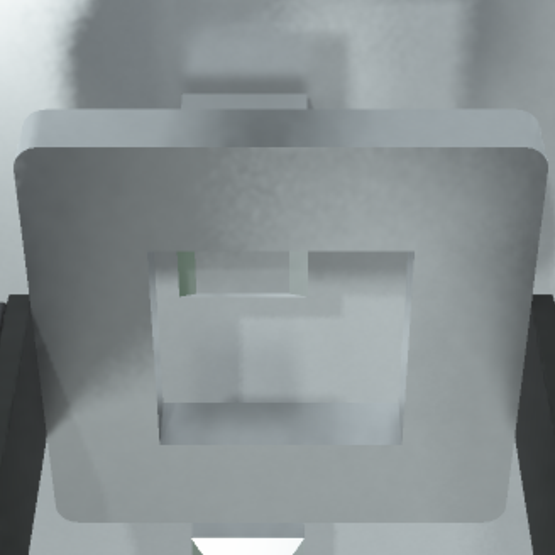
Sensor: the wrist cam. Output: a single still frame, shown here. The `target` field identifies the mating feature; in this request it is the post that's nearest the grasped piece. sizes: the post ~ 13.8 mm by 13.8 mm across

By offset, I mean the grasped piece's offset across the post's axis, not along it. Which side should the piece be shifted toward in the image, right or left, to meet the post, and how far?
Left, 4.1 mm
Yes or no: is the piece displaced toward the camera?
No
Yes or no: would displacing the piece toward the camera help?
Yes
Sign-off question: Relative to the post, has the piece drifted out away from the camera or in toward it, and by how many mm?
Out away from the camera, 2.8 mm
